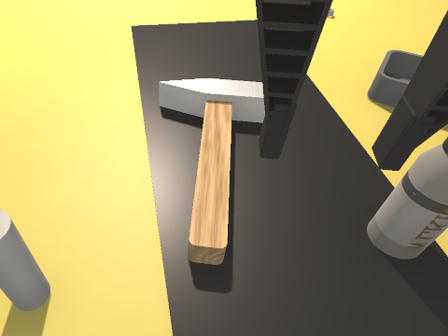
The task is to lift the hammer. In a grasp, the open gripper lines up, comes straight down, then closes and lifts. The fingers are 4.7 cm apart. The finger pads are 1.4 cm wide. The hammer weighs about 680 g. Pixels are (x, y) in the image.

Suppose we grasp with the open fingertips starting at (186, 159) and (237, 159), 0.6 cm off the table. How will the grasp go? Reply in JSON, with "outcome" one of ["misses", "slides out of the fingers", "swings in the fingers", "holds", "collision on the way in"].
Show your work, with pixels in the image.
Way in: clear.
The fingers overlap it by 1.6 cm from their tips.
Width at the pads: 2.8 cm
Once gripped, the pads press on it about 10° from head-on.
Weight: about 680 g
Center of mass: (222, 104), 7.8 cm horizontally from the middle of where it's gripped
That's more twist than the pads can resist.
Answer: {"outcome": "swings in the fingers"}
